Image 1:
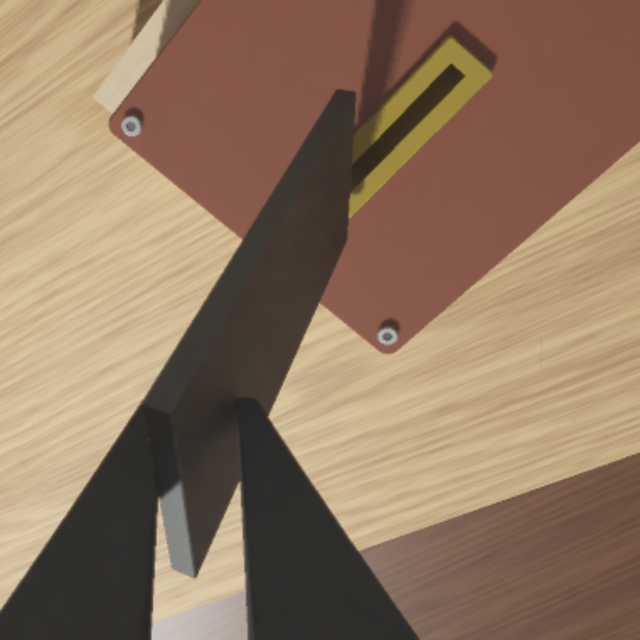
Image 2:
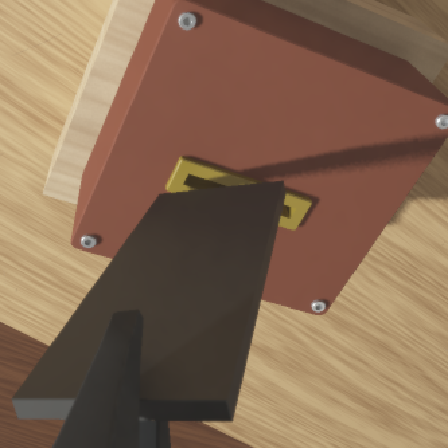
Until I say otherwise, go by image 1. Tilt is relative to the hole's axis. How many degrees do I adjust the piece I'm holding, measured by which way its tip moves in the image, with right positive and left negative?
-17°
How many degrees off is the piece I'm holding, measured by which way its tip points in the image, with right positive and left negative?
17°
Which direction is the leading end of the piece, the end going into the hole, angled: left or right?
right
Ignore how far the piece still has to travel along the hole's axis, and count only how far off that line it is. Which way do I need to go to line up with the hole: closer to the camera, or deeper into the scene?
Closer to the camera.
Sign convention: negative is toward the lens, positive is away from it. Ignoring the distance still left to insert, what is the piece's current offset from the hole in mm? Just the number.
3.2
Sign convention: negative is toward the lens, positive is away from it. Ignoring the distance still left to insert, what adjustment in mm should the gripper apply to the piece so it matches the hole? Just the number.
-3.2
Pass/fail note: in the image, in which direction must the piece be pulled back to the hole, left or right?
Right
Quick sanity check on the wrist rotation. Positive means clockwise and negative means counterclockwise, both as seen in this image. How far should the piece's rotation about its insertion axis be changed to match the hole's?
37°
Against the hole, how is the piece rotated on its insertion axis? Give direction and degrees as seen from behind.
Anticlockwise 37°
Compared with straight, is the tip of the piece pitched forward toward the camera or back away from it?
The tip is pitched forward toward the camera.
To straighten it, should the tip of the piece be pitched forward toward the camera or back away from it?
The tip should be pitched back away from the camera.
